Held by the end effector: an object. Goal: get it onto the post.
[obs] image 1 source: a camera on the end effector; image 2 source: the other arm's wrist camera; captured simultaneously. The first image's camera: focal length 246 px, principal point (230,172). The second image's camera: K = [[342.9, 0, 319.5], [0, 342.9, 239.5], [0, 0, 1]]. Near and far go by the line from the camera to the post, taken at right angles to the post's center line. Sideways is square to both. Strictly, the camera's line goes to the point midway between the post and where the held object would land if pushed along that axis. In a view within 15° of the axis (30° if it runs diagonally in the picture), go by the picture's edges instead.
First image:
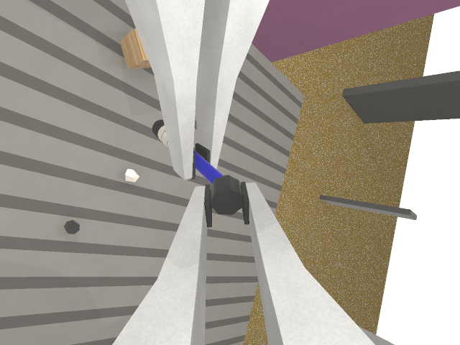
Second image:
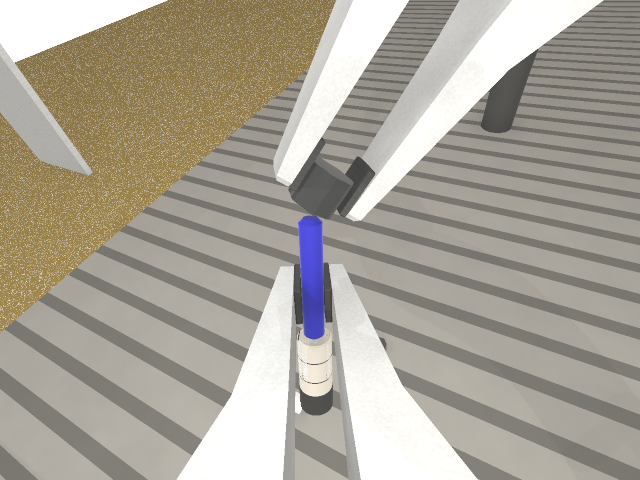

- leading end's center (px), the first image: (226,187)
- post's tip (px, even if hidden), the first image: (221,183)
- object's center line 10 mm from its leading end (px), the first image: (226,198)
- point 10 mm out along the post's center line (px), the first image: (231,192)
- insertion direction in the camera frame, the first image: [-0.59, -0.49, 0.64]
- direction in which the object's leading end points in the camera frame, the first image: [-0.05, -0.50, 0.86]
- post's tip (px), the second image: (310,217)
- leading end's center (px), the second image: (309,204)
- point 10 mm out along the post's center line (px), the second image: (309,188)
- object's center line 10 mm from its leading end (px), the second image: (326,178)
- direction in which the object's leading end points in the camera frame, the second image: [-0.53, 0.77, 0.34]
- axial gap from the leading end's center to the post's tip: 0.0046 m
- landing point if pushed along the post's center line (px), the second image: (310,217)
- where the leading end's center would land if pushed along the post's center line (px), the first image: (221,183)
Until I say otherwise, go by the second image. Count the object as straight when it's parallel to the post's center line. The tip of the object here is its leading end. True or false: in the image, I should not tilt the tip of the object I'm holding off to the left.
True
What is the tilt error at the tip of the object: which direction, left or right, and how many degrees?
Left, 34°
